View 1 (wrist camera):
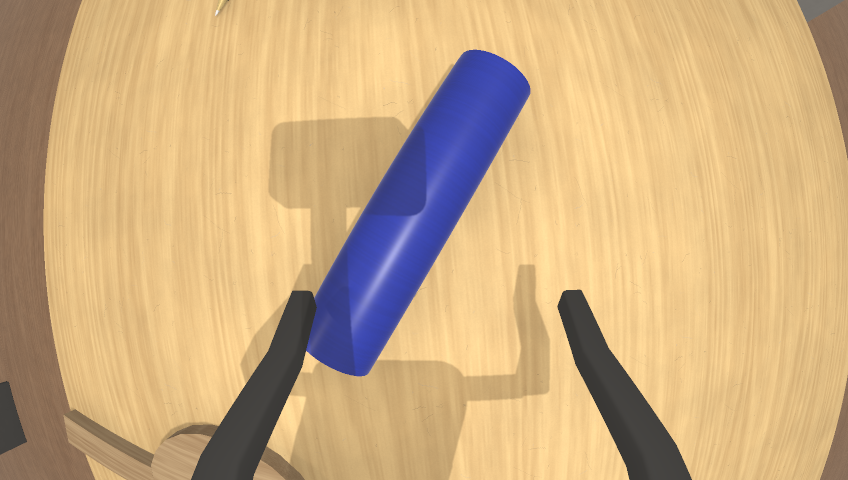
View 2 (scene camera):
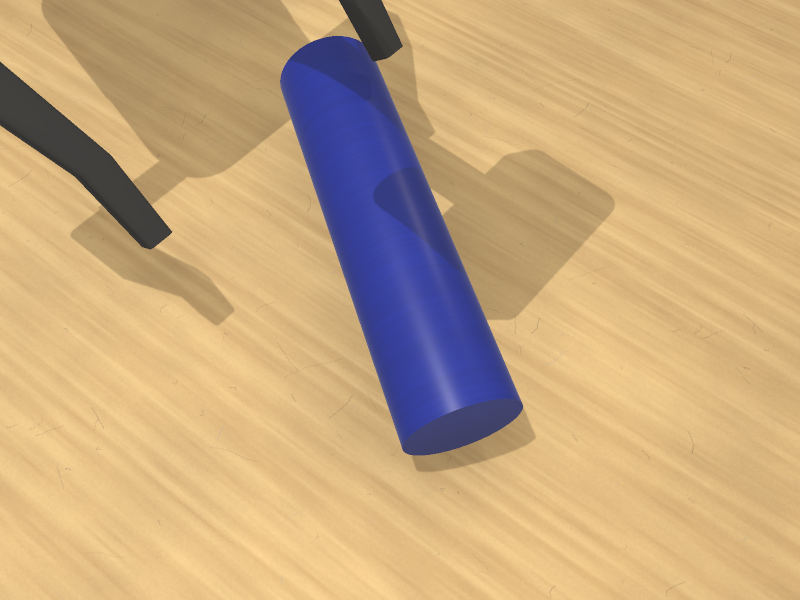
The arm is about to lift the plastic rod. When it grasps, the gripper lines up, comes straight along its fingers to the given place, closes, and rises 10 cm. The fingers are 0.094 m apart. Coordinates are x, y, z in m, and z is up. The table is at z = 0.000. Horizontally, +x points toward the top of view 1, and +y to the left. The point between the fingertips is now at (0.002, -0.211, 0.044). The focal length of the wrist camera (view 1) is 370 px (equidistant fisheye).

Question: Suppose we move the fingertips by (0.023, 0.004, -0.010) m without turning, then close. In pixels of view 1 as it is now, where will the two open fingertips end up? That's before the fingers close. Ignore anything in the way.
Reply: (311, 239) and (543, 239)

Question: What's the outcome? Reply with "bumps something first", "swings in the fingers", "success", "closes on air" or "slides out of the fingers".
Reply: slides out of the fingers

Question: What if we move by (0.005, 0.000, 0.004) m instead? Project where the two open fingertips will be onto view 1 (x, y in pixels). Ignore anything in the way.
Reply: (311, 289) and (564, 288)

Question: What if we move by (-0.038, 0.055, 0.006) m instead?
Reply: (196, 382) and (418, 402)

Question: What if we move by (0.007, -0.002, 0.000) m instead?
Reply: (318, 281) and (563, 281)
